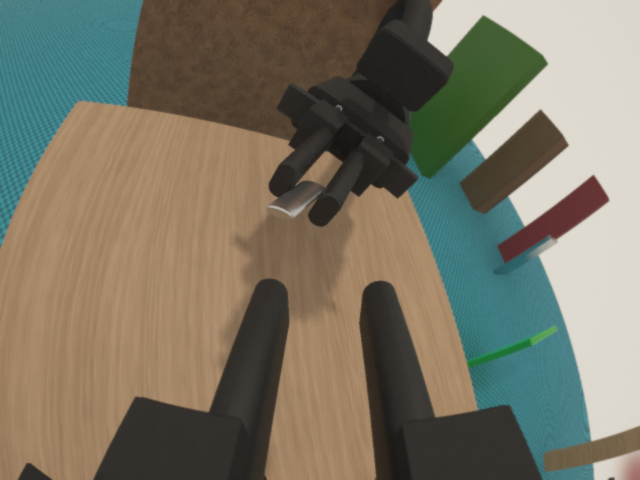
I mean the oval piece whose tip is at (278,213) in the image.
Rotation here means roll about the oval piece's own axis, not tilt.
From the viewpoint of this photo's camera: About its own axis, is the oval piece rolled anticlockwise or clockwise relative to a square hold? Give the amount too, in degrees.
30° anticlockwise
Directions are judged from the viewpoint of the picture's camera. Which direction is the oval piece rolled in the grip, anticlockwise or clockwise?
Anticlockwise
